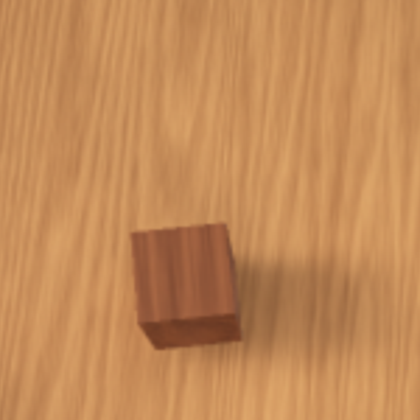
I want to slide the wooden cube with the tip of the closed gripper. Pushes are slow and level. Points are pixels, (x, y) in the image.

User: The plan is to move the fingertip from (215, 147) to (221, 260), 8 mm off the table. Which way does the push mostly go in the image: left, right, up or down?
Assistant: down

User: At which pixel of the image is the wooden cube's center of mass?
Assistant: (189, 289)

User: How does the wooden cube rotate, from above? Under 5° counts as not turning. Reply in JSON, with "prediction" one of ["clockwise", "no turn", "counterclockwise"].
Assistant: {"prediction": "clockwise"}
